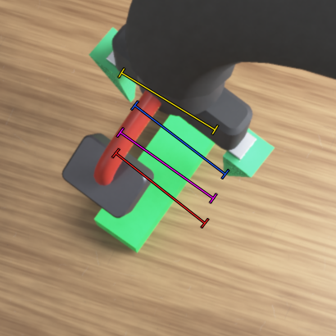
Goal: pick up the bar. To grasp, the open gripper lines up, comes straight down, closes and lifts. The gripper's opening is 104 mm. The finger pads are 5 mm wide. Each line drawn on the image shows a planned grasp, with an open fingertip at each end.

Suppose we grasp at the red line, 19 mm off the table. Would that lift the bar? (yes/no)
yes
